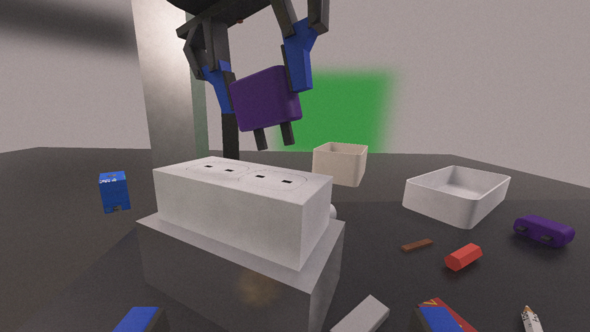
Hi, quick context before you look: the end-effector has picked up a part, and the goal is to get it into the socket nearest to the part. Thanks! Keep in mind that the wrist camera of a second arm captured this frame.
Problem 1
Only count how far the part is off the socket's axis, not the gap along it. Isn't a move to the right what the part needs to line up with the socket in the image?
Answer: No
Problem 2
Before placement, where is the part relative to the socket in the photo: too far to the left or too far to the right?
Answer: It's too far to the right.
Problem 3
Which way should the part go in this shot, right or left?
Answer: It should go left.
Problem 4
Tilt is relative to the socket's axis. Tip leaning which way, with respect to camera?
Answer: Toward the camera.
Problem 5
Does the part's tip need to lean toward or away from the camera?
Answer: It needs to lean away from the camera.
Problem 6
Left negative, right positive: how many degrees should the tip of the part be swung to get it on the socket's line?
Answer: -14°
